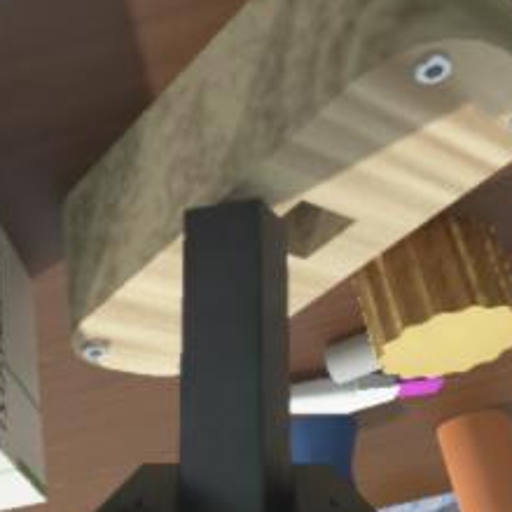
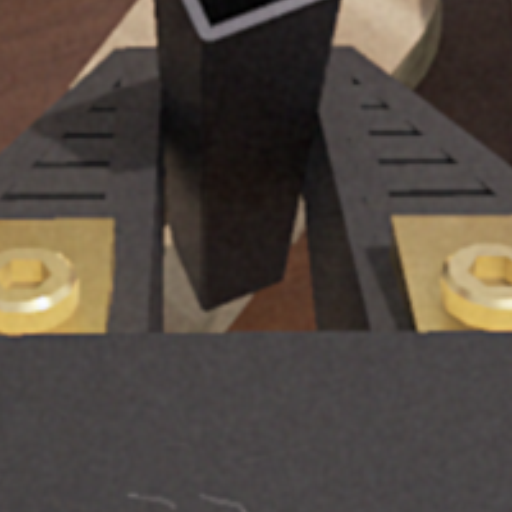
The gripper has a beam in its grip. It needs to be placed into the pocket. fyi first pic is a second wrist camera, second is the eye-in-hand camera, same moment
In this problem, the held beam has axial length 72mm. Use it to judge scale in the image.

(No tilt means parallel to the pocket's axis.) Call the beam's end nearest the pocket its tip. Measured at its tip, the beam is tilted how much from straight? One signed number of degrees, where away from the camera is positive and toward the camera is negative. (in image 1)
-10°
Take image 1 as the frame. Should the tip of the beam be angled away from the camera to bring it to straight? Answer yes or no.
yes
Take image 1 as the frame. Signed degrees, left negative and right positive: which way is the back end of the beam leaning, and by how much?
-11°
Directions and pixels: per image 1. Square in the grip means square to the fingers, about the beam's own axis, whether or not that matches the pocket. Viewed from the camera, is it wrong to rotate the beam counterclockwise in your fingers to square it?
Yes
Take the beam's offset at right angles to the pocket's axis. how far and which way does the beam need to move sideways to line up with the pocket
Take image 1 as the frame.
8 mm right
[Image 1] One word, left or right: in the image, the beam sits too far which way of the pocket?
left
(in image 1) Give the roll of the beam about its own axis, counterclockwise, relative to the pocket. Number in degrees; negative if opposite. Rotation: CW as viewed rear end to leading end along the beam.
-27
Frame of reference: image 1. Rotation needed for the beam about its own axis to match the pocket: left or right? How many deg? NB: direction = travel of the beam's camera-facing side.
left, 27 degrees
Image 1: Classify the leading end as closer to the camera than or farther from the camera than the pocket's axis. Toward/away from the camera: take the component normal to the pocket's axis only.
closer
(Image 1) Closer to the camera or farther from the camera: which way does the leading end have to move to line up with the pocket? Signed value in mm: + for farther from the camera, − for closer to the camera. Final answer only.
10
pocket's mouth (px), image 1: [304, 231]
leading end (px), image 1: [236, 219]
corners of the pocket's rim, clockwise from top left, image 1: [249, 242], [302, 199], [358, 220], [305, 260]
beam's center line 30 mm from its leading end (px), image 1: [236, 470]
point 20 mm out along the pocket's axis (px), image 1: [338, 366]
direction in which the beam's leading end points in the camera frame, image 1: [0.00, -0.94, 0.33]
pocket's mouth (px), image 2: [147, 180]
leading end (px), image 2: [226, 255]
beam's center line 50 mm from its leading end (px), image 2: [237, 81]
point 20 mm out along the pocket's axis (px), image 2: [106, 156]
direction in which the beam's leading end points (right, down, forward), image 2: [0.03, 0.39, 0.92]
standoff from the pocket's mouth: 3 mm
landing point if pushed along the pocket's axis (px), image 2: [230, 257]
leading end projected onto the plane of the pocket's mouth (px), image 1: [232, 201]
